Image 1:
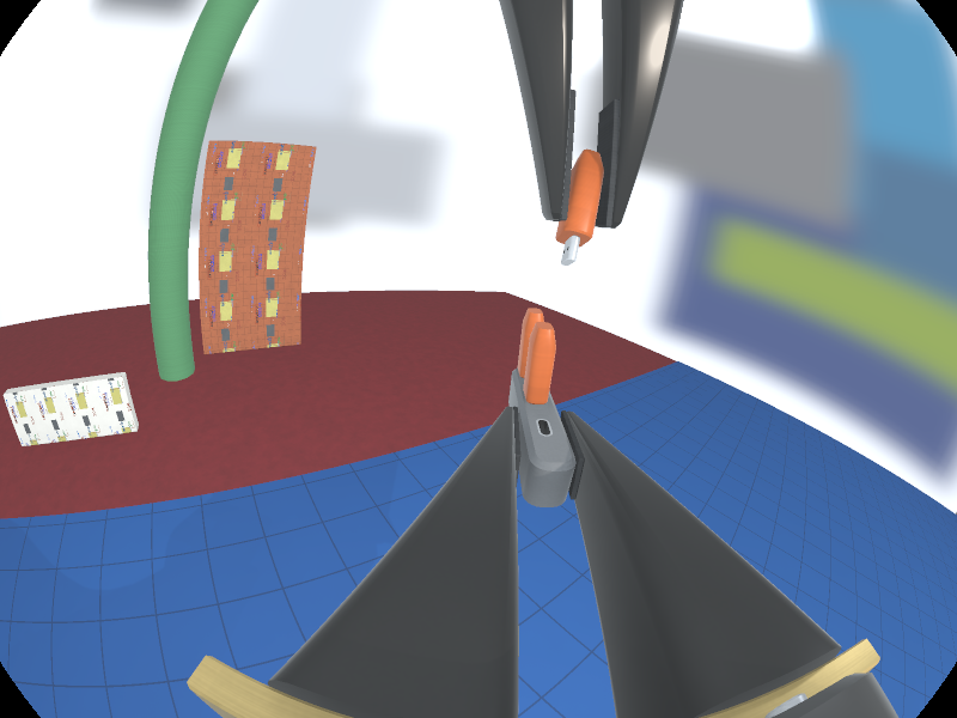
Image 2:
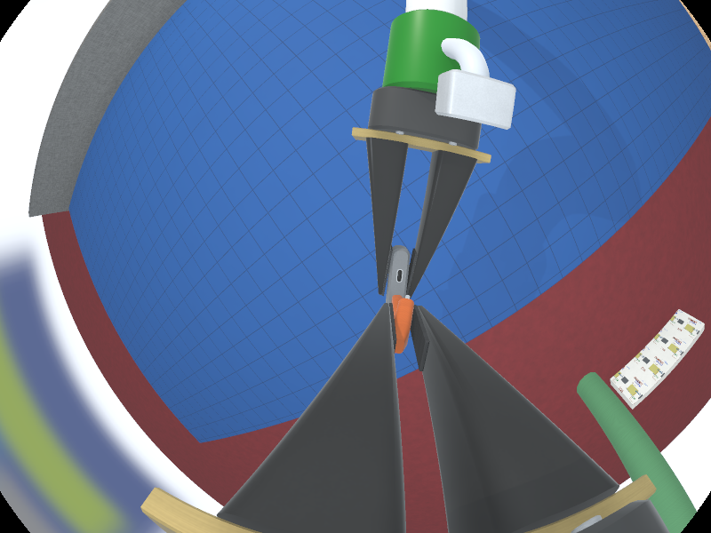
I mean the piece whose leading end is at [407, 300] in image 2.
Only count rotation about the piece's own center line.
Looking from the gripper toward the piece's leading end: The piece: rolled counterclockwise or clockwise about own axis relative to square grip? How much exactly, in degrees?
2 degrees counterclockwise

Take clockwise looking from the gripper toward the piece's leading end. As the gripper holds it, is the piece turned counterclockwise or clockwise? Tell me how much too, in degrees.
2 degrees counterclockwise

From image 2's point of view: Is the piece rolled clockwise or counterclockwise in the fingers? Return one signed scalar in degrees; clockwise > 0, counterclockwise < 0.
-2

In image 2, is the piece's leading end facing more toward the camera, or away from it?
away
